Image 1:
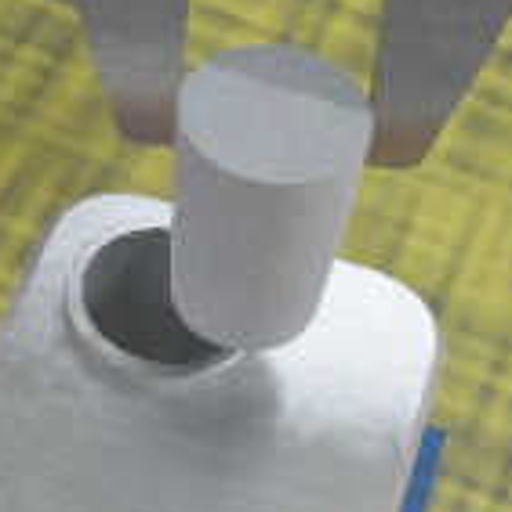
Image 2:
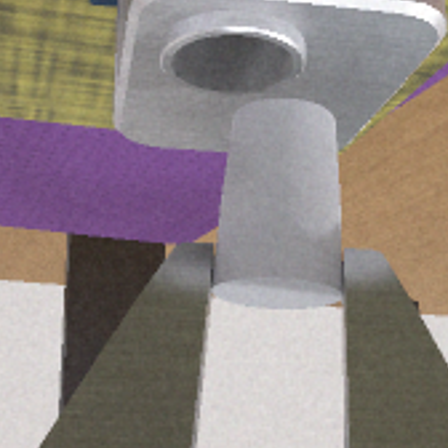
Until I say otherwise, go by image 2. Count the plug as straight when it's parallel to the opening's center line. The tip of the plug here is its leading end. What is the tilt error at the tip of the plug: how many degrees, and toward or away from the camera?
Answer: 3° away from the camera
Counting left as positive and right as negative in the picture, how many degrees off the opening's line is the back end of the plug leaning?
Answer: 3°
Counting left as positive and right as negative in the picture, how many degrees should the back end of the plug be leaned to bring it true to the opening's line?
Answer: -3°
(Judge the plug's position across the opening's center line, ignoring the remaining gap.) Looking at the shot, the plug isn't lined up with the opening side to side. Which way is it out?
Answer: Right
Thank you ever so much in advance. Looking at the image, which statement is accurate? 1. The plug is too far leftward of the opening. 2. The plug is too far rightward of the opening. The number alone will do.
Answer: 2
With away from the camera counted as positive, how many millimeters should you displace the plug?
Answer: -5 mm
